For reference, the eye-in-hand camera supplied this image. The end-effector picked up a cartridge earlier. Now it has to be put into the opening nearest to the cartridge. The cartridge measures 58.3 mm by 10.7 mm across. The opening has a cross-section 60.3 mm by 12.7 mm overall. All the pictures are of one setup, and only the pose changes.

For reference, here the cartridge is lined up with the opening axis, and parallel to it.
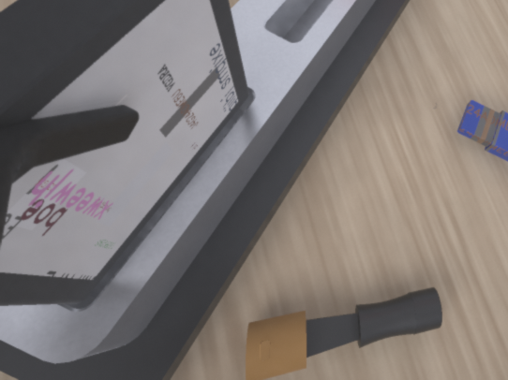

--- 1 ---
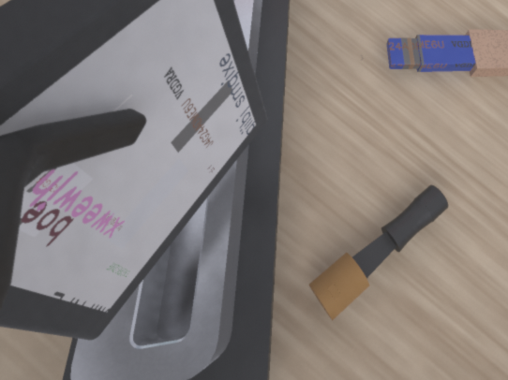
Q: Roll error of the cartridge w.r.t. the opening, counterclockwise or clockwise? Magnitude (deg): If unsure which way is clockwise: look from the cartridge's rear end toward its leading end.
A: Clockwise, 31°
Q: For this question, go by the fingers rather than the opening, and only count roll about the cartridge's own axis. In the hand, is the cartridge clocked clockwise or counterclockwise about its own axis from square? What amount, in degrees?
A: 0°
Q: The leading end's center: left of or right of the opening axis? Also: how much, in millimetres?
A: Right, 4 mm
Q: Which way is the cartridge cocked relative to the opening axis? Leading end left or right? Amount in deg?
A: Right, 6°
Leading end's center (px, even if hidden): x=179, y=201
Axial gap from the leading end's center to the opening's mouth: 21 mm

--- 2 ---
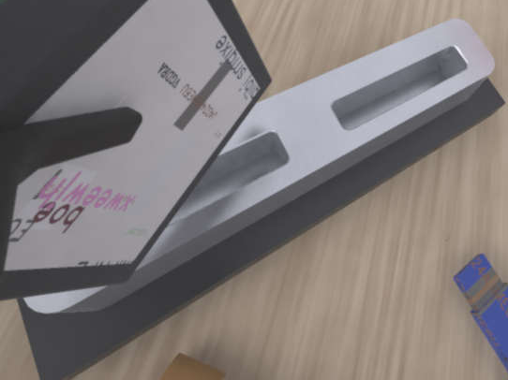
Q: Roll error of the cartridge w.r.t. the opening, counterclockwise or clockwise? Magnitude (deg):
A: Counterclockwise, 32°
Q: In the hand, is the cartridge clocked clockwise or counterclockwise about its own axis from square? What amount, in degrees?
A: 0°
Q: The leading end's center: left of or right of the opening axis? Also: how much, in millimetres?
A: Right, 4 mm
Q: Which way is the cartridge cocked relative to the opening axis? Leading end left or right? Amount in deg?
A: Right, 7°
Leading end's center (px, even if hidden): x=190, y=160
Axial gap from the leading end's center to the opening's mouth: 24 mm

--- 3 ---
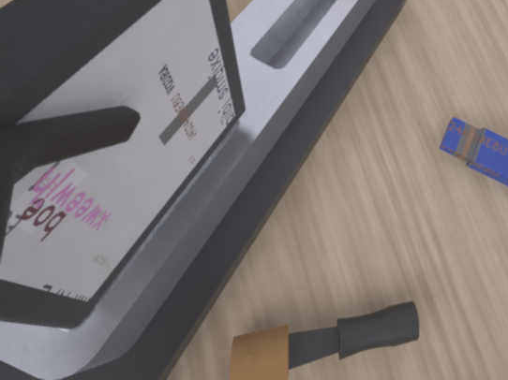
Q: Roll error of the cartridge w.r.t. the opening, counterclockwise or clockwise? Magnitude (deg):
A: Counterclockwise, 2°
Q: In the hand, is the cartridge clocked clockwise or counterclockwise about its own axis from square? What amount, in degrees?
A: Counterclockwise, 2°
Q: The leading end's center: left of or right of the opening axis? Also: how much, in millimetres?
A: Right, 5 mm
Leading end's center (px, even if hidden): x=157, y=191
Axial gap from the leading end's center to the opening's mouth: 14 mm

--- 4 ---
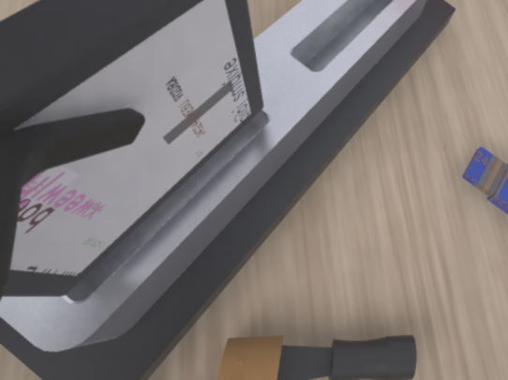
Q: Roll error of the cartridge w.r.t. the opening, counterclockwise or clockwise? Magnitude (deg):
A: 0°
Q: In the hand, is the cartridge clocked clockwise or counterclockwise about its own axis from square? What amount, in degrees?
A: Clockwise, 10°
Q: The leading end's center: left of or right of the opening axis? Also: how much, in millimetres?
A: 0 mm
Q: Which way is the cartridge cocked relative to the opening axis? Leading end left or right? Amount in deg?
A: 0°
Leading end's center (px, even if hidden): x=163, y=175
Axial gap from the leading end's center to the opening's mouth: 10 mm

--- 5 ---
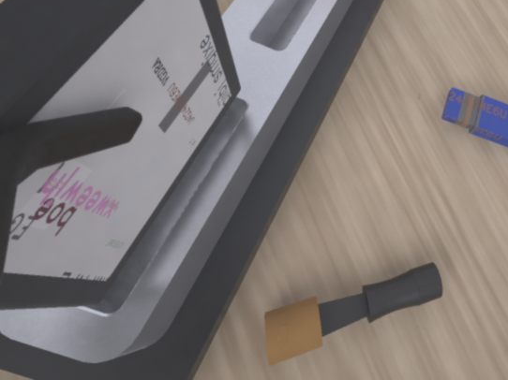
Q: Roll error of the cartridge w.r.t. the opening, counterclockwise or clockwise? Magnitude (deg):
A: 0°
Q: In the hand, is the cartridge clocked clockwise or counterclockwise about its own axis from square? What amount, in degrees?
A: Counterclockwise, 6°
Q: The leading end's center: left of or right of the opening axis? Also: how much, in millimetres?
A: 0 mm
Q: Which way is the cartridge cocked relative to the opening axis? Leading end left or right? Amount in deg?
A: 0°
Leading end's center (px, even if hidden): x=161, y=173
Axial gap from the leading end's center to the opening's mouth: 12 mm
